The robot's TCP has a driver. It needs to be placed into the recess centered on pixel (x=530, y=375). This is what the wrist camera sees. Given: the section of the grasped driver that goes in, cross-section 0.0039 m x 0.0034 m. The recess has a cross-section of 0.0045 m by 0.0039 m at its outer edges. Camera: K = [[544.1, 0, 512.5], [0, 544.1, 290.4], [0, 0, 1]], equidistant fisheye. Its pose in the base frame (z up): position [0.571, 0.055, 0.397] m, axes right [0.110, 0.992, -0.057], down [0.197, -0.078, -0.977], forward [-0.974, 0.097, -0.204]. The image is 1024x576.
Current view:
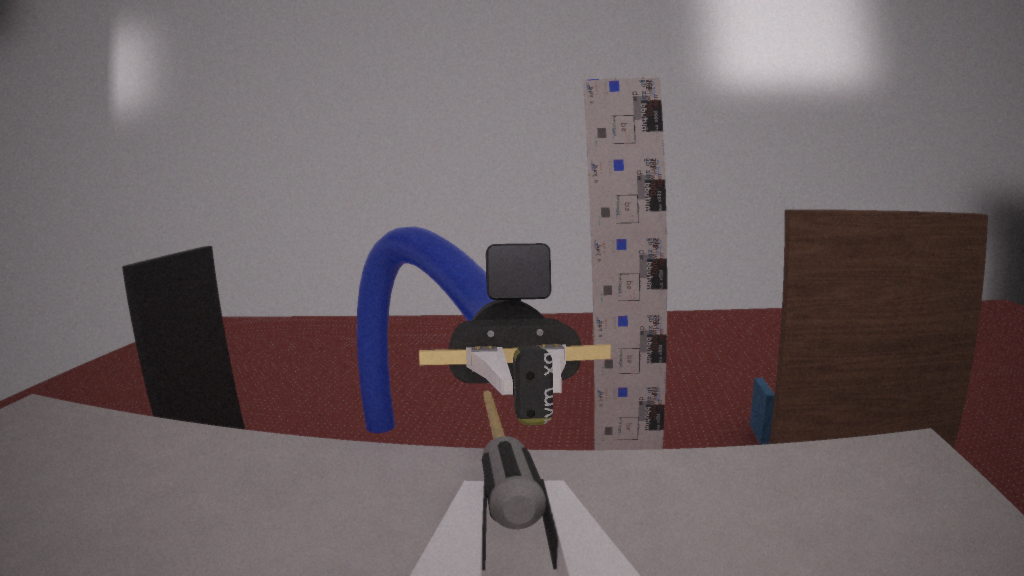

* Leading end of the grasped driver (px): (487, 394)
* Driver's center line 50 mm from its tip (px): (495, 423)
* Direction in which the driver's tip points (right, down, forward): [-0.10, -0.03, 0.99]
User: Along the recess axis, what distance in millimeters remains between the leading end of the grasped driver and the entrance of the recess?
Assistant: Hard to tell when looking along the axis: about 0 to 16 mm. A side view would help.
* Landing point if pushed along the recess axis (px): (486, 389)
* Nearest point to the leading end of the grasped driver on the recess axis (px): (532, 379)
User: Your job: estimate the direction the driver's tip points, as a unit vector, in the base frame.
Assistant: [-0.99, -0.01, -0.17]
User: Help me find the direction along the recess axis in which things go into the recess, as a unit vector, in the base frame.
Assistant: [-0.99, 0.03, -0.17]
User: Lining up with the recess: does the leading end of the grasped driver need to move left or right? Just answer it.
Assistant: Right
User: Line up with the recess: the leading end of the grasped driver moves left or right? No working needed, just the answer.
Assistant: Right
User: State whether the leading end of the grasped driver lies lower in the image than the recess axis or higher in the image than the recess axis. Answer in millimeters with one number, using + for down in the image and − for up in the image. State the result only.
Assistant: 6.5
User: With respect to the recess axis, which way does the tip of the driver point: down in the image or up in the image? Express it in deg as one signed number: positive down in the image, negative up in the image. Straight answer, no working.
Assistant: 0.1
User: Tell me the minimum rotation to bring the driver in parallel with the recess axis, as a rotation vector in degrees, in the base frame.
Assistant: [0, 0, -2]
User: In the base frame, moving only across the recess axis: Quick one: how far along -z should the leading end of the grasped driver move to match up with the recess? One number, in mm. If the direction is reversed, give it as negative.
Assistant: -5.0
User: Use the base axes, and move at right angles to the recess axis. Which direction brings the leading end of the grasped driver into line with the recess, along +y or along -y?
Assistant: +y
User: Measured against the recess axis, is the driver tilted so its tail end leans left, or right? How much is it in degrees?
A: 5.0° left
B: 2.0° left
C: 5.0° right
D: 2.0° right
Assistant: D
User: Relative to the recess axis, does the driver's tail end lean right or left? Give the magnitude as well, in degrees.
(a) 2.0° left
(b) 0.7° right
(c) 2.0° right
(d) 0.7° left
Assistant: c
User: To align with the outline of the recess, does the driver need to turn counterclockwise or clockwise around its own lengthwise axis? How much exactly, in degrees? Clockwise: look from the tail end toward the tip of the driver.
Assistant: Unclear from this view: probably between 12.0° clockwise and 18.0° counterclockwise. I'd look again from closer, or from another side.
